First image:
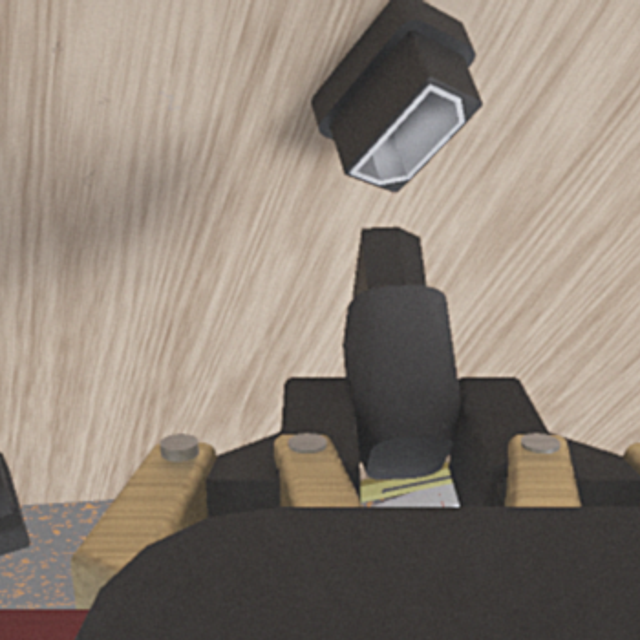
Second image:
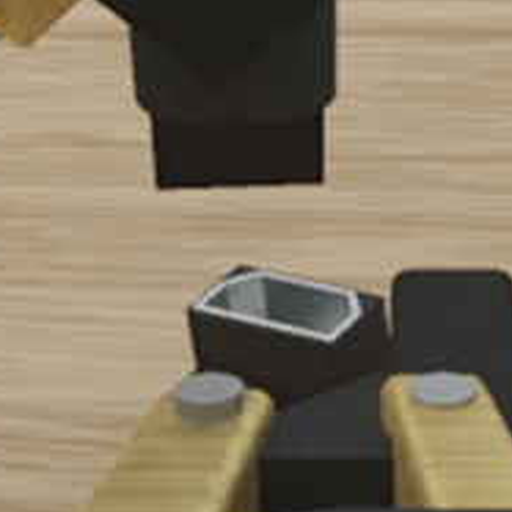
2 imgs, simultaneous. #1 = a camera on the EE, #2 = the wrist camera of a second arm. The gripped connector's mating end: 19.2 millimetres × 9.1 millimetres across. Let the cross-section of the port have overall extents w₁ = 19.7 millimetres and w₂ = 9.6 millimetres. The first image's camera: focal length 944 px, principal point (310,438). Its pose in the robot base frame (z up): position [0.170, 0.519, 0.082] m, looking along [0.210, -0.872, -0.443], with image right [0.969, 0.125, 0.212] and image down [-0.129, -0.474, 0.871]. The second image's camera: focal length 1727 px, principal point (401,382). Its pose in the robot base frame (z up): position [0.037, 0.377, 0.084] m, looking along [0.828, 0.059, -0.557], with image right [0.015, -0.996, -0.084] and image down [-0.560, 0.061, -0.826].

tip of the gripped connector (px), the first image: (385,261)
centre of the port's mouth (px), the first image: (412,141)
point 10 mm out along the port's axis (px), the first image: (428,185)
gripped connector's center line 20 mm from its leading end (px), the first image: (398,378)
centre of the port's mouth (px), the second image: (284,302)
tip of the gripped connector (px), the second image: (239,166)
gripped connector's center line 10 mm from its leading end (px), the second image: (236,91)
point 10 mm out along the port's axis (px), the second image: (274,234)
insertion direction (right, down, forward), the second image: [0.08, 0.83, 0.56]
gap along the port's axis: 25.6 mm
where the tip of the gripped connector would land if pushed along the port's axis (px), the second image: (267,352)
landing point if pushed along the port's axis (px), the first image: (347,140)
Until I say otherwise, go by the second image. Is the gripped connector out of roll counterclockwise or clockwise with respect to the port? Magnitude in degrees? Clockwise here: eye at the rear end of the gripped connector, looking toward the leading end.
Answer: 35° counterclockwise
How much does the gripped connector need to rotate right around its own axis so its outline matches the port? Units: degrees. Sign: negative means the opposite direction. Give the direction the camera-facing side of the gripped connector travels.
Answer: -35
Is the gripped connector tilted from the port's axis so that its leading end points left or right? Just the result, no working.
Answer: left
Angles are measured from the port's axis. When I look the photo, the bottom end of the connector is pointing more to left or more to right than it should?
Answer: left
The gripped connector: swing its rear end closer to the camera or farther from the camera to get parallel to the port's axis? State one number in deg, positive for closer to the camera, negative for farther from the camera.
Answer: -8
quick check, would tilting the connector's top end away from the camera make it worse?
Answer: no
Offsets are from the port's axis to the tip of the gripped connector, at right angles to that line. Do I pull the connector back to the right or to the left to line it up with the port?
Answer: right
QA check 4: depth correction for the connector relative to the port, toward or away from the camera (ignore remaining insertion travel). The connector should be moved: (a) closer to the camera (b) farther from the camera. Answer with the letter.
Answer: b
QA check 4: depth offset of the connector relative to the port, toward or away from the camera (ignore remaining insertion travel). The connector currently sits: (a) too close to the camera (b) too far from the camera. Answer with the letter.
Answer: a
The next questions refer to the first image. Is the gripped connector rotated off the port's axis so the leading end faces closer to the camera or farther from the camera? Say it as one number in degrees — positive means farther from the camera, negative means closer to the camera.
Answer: -3
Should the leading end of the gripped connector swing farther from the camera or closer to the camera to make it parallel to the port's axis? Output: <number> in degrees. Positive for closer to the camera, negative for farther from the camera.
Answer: -3
